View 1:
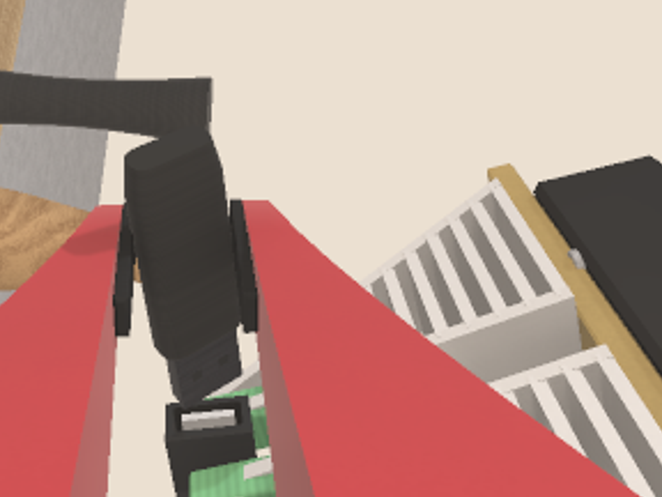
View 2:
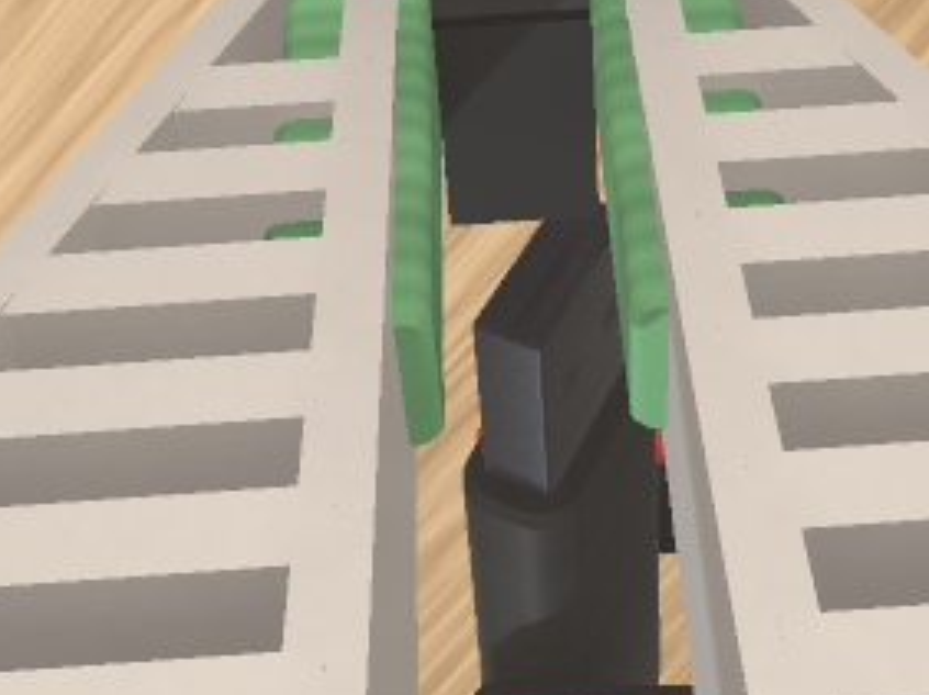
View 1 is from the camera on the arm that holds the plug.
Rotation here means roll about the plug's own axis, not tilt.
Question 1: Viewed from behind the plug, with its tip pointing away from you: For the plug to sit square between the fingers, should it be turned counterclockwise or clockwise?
clockwise

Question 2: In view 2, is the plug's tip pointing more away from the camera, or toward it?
toward
